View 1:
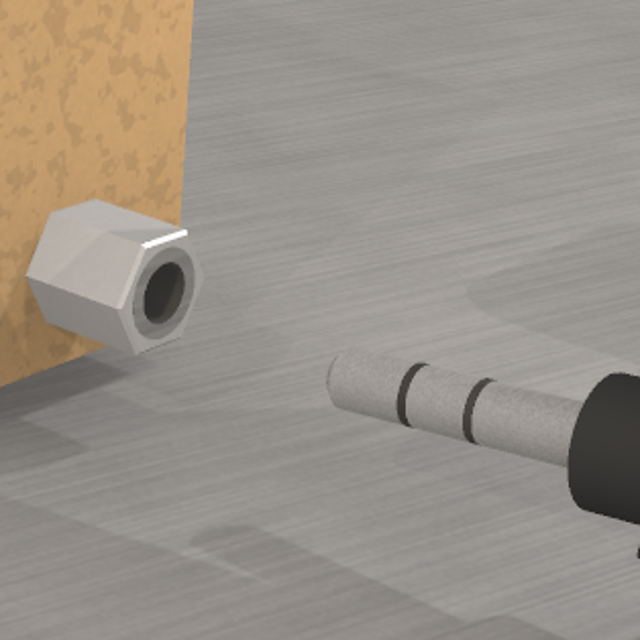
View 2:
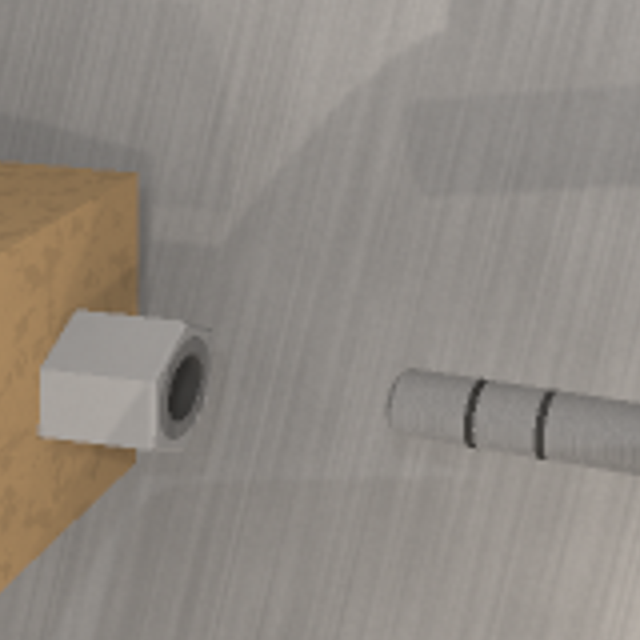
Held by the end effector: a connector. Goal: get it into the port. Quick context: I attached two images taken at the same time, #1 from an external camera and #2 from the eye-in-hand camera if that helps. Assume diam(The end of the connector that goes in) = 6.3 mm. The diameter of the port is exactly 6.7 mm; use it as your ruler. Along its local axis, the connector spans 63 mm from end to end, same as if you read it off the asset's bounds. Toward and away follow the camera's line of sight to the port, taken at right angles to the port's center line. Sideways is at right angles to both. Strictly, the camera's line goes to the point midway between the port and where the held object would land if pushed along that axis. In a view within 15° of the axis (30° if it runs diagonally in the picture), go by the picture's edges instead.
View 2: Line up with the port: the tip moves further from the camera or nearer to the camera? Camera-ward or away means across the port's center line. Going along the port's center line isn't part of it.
nearer
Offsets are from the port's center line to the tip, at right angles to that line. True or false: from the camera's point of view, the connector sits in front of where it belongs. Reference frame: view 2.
False
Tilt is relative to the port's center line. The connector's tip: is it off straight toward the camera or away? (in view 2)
Away, by 5°.
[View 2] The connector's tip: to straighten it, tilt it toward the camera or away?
Toward, by 5°.
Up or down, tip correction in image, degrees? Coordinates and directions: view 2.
Down 2°
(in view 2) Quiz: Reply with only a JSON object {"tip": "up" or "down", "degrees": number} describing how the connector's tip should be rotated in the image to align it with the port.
{"tip": "down", "degrees": 2}
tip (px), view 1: (339, 375)
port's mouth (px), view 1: (163, 293)
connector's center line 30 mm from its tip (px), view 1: (604, 442)
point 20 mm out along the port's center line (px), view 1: (319, 348)
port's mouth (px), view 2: (185, 387)
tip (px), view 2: (396, 400)
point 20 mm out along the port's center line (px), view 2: (363, 408)
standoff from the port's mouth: 23 mm
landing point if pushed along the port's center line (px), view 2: (195, 376)
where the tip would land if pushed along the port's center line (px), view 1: (163, 312)
